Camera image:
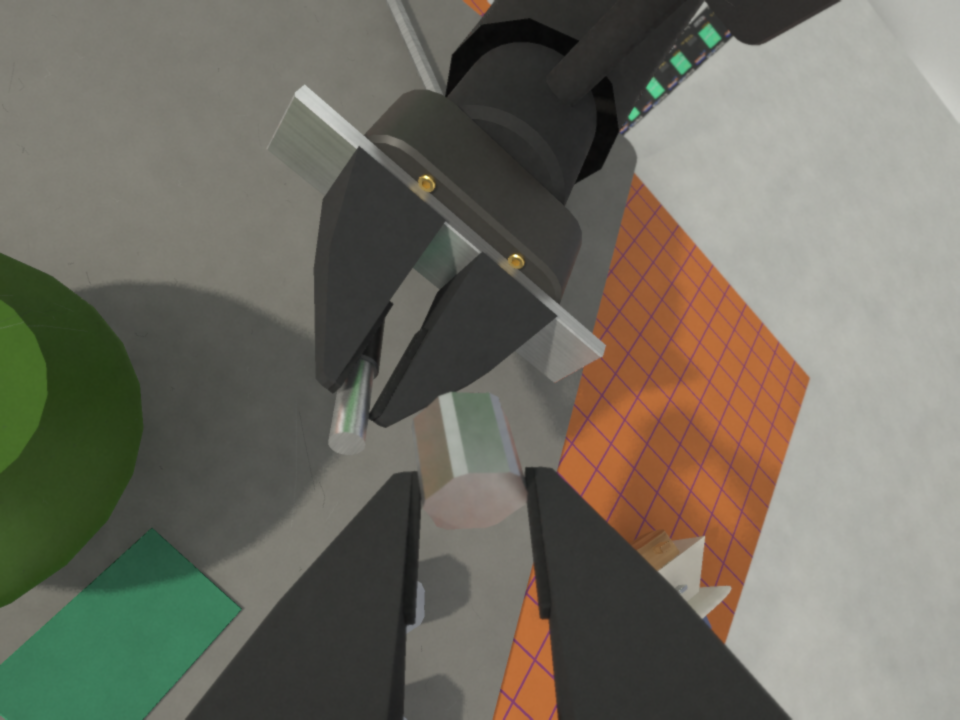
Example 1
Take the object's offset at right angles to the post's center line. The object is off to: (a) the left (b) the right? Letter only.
b

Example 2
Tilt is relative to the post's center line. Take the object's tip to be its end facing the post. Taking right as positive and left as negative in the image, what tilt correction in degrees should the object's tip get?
9°

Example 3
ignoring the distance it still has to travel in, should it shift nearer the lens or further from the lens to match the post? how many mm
further from the lens, 13.0 mm

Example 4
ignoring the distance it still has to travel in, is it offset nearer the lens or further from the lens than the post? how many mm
nearer the lens, 13.0 mm

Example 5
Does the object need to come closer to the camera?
No.
